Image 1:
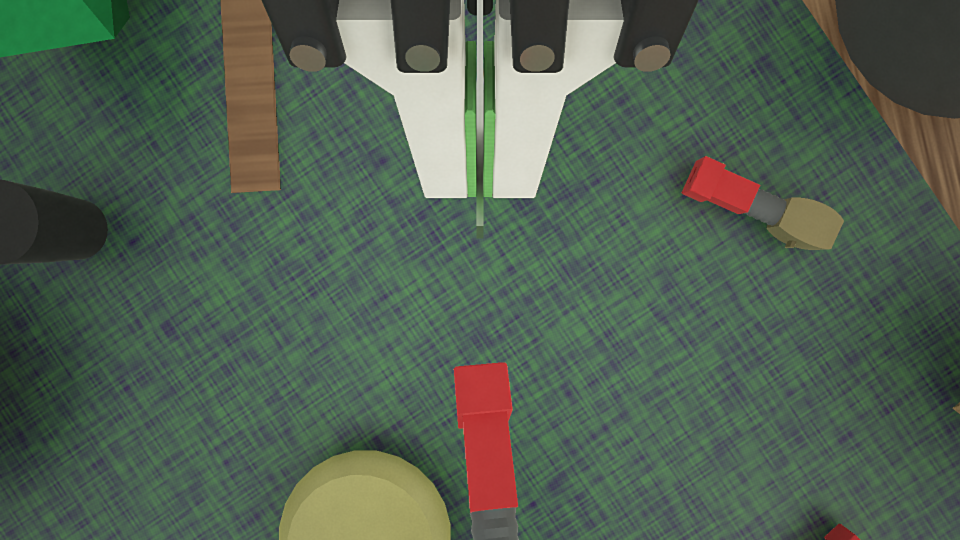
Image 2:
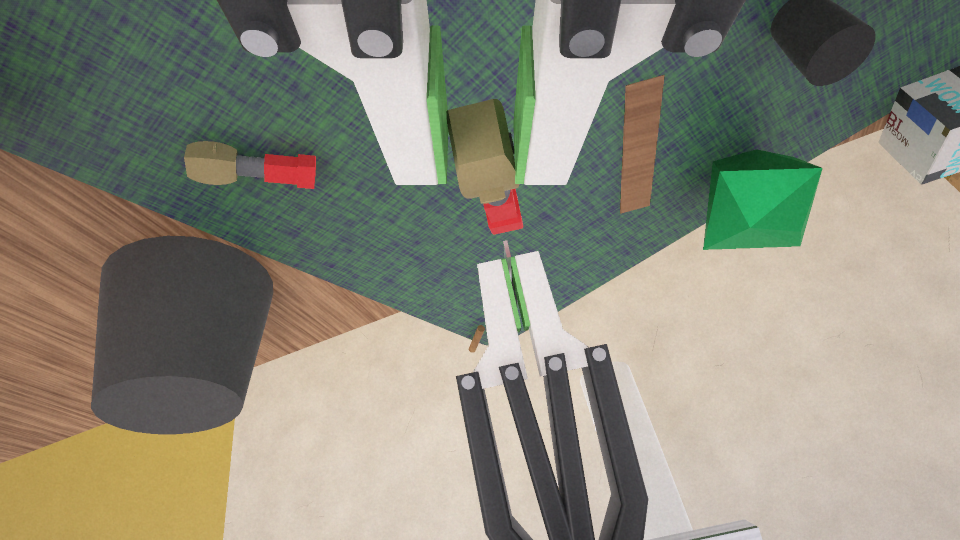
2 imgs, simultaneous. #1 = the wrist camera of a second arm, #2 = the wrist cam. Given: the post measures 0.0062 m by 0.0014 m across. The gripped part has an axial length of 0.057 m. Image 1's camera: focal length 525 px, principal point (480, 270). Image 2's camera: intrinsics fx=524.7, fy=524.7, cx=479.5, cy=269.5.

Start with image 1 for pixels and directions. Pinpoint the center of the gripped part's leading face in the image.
(479, 374)
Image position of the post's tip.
(480, 232)
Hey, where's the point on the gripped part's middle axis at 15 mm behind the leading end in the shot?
(487, 458)
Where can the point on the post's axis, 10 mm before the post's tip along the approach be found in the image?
(480, 279)
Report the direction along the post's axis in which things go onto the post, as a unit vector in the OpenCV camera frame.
[0.00, -0.94, 0.34]
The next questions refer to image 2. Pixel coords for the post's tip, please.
(507, 248)
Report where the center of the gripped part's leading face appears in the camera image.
(503, 208)
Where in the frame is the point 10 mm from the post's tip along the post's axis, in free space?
(506, 239)
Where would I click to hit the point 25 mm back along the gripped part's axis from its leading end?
(494, 182)
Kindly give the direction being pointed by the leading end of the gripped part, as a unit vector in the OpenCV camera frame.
[0.14, 0.15, 0.98]
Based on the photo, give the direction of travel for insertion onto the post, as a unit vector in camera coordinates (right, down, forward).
[0.06, 0.28, 0.96]
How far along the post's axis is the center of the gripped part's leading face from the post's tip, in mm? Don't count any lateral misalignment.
27.7 mm
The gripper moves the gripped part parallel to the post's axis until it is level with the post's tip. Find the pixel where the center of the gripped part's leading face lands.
(505, 239)
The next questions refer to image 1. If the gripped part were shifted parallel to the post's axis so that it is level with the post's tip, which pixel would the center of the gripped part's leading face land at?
(479, 239)
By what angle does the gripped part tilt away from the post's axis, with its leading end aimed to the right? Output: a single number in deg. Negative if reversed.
-5.6
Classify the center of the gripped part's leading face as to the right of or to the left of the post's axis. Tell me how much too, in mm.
Left, 0.1 mm
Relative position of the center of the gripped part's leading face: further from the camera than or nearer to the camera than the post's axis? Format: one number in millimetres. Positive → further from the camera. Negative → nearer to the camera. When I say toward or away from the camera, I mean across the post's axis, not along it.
3.4
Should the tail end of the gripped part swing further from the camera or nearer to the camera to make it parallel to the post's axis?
Further
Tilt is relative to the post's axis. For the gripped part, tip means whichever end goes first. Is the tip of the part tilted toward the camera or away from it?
away
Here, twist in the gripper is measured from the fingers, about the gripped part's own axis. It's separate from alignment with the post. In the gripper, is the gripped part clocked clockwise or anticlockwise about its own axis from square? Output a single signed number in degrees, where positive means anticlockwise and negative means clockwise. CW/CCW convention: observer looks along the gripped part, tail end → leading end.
10.8
